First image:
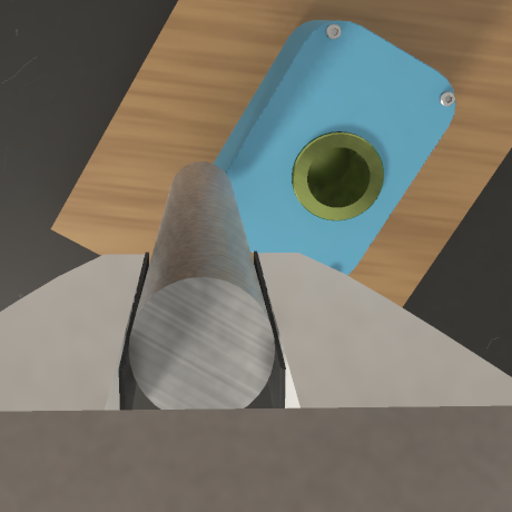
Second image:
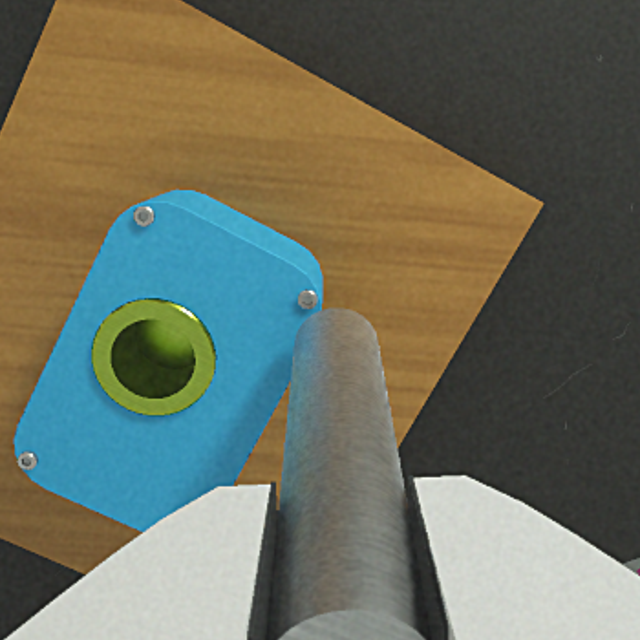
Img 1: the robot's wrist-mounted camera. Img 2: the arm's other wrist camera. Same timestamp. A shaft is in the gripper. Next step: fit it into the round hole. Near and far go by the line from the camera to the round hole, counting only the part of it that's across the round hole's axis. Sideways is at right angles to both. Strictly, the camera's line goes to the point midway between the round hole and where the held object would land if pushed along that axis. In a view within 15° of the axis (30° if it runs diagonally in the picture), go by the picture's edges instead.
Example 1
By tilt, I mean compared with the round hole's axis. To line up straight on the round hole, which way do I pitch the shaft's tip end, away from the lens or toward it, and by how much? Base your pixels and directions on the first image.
Toward the lens, 7°

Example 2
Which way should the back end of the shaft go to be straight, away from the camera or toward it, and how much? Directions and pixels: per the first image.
Away from the camera, 7 degrees.

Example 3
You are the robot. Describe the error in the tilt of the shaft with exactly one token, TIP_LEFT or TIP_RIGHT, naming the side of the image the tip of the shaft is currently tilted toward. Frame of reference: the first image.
TIP_LEFT

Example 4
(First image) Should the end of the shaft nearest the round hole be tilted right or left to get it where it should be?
right

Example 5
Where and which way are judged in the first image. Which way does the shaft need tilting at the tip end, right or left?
Right

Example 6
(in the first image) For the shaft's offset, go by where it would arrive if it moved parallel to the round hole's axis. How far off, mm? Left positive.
38.4 mm
